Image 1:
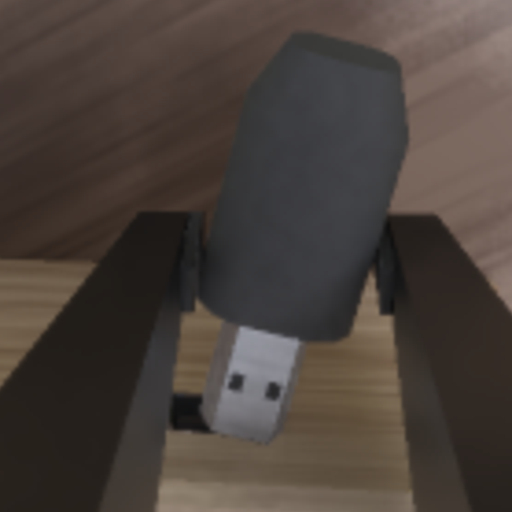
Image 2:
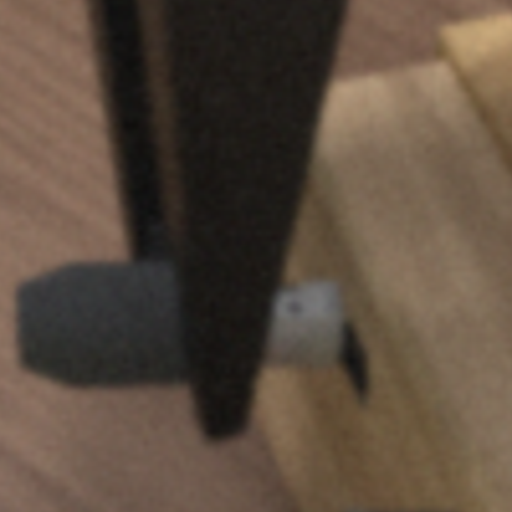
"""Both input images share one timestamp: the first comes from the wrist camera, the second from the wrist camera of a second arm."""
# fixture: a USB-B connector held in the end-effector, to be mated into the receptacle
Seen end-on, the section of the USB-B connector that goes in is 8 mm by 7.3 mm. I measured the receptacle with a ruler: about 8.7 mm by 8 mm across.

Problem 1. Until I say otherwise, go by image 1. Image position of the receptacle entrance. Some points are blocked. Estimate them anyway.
(210, 413)
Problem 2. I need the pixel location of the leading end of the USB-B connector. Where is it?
(241, 420)
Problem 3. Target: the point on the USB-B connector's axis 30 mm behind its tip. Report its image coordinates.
(323, 130)
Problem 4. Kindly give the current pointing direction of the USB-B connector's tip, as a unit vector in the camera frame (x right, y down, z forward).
[-0.25, 0.90, 0.35]
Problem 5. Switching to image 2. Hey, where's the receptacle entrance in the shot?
(355, 361)
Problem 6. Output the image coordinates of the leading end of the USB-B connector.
(338, 322)
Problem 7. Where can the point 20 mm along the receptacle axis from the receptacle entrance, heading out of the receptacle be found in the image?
(191, 397)
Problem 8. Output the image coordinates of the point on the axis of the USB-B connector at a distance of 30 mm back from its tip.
(80, 325)
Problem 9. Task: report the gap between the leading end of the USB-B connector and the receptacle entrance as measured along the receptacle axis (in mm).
1 mm
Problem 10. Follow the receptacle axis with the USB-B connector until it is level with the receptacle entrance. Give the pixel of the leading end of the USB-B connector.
(347, 320)
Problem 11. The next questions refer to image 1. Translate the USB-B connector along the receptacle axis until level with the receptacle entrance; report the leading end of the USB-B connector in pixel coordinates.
(241, 431)
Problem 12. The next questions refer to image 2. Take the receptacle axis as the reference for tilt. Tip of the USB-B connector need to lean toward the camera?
No
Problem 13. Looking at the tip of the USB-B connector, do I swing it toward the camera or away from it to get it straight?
Away
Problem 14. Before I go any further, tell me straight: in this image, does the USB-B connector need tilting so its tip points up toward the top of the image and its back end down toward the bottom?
Yes
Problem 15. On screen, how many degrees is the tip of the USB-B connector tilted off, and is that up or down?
12°, down
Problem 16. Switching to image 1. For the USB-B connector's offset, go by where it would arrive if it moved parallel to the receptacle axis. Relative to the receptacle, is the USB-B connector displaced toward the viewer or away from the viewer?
Toward the viewer
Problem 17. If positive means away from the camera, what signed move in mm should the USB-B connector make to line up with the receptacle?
+4 mm
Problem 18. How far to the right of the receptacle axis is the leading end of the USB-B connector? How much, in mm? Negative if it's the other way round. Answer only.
3
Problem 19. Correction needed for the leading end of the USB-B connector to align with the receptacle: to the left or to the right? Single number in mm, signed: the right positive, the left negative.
-3
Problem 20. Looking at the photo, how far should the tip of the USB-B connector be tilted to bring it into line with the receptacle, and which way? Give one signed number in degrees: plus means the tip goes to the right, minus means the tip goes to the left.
14°
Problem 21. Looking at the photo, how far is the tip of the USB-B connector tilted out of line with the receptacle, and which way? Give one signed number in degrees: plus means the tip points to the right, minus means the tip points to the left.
-14°
